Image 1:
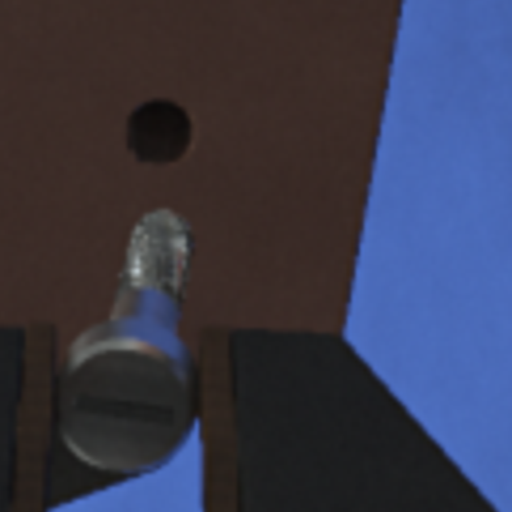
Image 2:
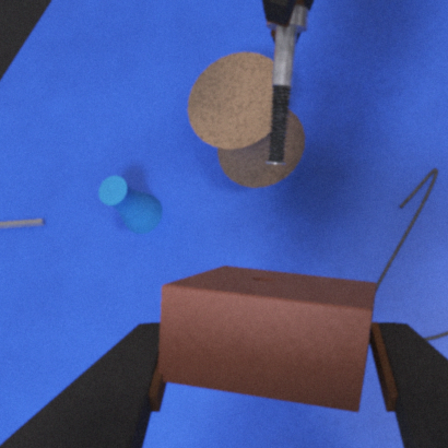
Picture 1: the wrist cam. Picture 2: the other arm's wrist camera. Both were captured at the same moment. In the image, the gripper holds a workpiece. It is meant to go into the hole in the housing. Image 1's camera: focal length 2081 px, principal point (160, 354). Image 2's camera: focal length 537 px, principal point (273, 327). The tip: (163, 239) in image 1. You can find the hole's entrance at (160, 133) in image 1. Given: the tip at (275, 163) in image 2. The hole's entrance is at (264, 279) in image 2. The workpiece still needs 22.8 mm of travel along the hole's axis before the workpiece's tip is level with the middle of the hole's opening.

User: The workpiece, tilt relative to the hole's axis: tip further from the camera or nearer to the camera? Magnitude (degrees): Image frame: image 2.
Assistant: further, 5 degrees

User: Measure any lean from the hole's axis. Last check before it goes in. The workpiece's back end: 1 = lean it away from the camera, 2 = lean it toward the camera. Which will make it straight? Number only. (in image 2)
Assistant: 1

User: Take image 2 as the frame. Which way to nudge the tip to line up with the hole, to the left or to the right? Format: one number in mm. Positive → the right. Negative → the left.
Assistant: -0.4

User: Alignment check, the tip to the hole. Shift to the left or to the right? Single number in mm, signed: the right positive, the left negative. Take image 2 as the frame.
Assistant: -0.4

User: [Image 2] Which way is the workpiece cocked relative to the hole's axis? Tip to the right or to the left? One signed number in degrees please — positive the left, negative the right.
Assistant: 0
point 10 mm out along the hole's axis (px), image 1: (162, 173)
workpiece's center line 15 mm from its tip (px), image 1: (143, 325)
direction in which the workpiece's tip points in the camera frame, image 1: [0.08, -0.38, 0.92]
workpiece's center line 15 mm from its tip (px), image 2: (282, 80)
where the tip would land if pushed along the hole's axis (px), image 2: (265, 279)
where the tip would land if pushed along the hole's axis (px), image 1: (160, 138)

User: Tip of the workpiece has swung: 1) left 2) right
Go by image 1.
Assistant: 2

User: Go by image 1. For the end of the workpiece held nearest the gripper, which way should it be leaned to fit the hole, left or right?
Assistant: right
